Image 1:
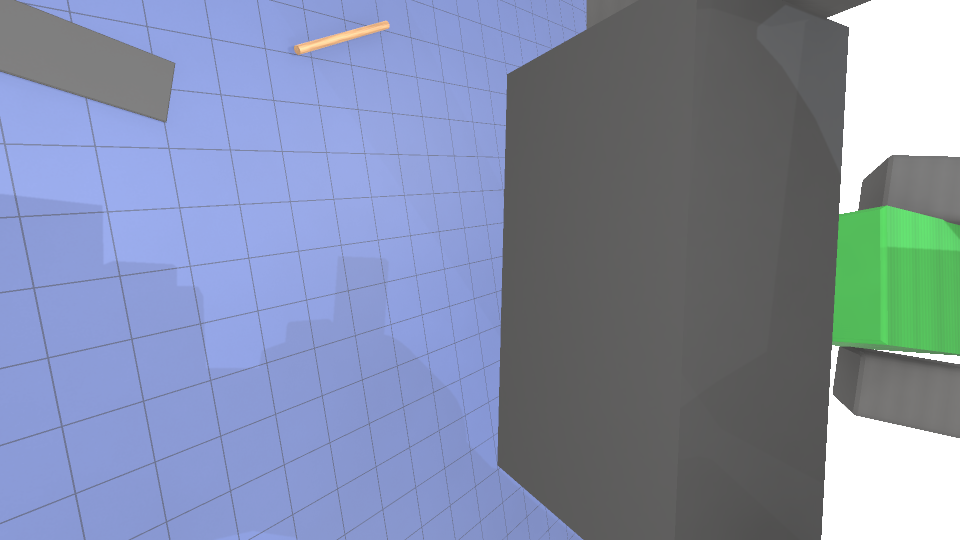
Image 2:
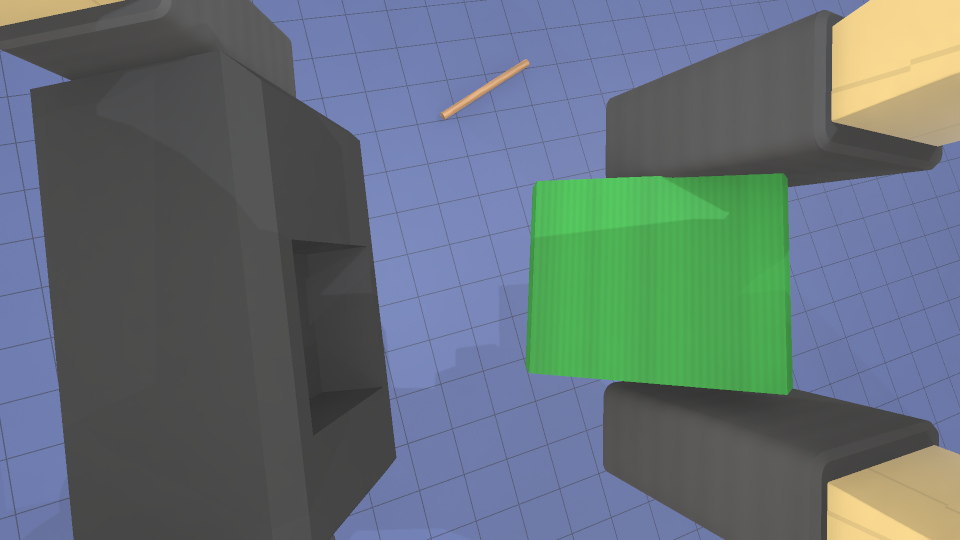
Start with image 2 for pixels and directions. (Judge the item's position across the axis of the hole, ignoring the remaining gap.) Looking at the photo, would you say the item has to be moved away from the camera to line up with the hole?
No
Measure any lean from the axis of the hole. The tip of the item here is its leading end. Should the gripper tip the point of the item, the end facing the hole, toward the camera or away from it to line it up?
Toward the camera
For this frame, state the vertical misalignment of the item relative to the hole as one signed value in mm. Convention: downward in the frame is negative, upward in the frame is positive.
+2.3 mm
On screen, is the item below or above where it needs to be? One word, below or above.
above
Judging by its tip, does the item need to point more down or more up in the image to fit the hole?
down
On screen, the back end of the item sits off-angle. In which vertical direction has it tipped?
Down
